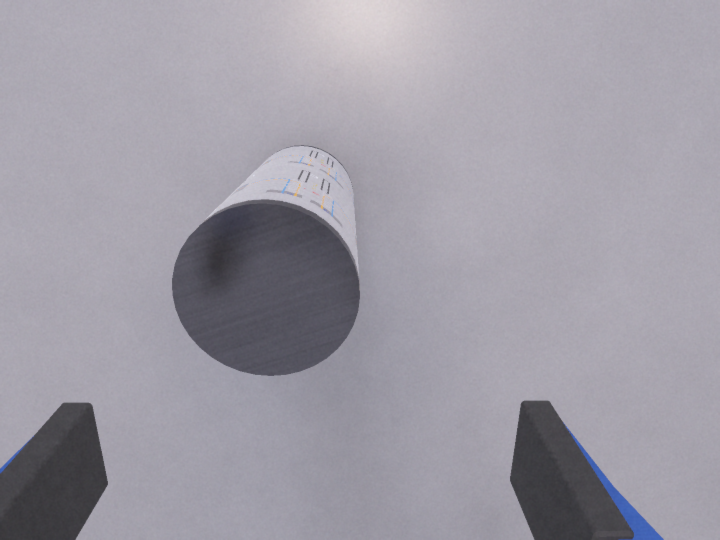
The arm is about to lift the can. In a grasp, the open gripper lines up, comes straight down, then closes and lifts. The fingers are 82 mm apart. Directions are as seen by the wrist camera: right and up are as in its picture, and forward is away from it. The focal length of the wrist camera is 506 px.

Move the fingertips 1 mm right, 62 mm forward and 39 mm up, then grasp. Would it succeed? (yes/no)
no

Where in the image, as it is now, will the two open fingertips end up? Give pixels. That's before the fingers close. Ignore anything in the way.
(203, 256) and (458, 257)

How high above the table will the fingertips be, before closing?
112 mm

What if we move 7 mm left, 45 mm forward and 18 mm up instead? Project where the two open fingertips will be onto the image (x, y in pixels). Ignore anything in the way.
(159, 326) and (443, 325)

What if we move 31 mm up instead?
(101, 285) and (514, 285)
